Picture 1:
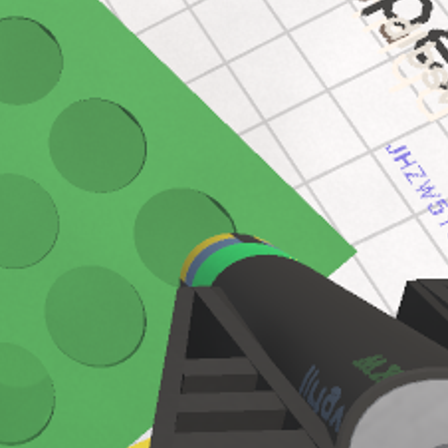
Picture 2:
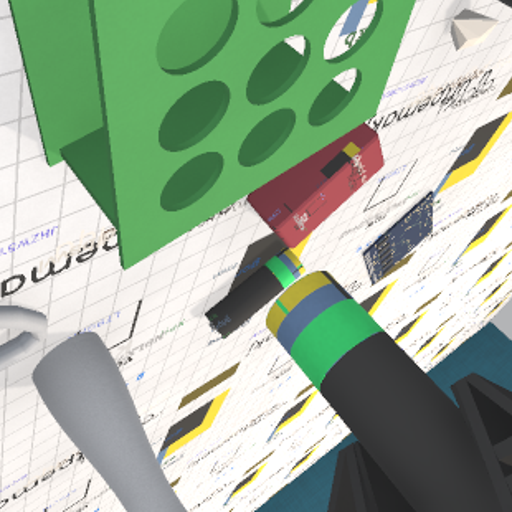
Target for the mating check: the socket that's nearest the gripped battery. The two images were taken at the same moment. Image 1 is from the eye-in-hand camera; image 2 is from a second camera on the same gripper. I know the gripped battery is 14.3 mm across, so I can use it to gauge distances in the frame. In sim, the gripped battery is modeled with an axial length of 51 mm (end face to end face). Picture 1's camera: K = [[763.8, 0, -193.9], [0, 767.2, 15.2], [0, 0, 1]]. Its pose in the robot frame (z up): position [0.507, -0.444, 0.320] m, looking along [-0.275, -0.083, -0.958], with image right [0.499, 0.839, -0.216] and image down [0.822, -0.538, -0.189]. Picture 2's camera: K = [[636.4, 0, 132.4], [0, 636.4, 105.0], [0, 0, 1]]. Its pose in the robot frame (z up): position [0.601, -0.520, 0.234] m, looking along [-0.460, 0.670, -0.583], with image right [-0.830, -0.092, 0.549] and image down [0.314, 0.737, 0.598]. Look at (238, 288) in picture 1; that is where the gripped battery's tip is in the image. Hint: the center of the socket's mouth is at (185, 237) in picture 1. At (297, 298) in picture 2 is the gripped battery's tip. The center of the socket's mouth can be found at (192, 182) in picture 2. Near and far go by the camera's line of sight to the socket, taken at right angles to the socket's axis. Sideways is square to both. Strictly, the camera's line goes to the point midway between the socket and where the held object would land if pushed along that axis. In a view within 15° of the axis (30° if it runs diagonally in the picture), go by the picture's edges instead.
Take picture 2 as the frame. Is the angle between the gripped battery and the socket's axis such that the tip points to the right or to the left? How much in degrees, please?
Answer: Right, 1°
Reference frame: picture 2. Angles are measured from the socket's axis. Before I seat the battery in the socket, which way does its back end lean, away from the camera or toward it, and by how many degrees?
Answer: Toward the camera, by 6 degrees.
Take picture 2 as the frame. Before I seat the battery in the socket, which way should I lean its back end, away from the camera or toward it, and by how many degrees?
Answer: Away from the camera, by 6 degrees.
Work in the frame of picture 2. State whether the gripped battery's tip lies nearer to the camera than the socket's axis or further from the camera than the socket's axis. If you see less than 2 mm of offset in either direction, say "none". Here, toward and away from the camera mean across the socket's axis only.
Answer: Nearer
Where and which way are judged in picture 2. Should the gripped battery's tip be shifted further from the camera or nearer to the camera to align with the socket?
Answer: Further
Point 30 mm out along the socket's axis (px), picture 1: (243, 257)
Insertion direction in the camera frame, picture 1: [0.22, 0.19, 0.96]
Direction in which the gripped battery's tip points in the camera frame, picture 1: [0.25, 0.09, 0.96]
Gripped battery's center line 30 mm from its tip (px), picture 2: (438, 459)
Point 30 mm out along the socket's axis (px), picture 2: (292, 293)
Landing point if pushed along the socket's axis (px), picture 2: (186, 175)
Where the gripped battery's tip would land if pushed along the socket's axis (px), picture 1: (177, 259)
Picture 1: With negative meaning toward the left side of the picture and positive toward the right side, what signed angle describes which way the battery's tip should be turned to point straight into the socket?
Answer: -2°
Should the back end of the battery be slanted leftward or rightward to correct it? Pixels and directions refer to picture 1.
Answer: It should be slanted rightward.
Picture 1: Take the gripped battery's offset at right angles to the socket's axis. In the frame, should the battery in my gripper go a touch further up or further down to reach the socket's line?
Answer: up
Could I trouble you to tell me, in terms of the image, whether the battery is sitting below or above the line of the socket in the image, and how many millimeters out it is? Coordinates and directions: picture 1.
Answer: Below, 3.7 mm
